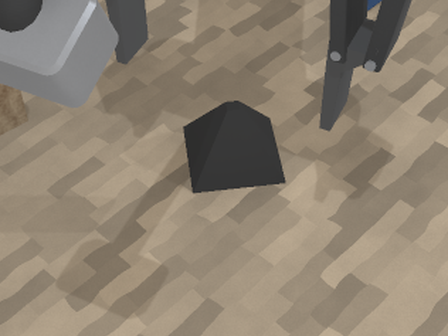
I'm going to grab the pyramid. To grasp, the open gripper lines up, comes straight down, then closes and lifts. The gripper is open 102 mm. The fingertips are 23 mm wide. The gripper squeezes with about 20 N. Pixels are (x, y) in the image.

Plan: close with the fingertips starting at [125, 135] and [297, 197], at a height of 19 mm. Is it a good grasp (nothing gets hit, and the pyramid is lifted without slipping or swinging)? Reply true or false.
false
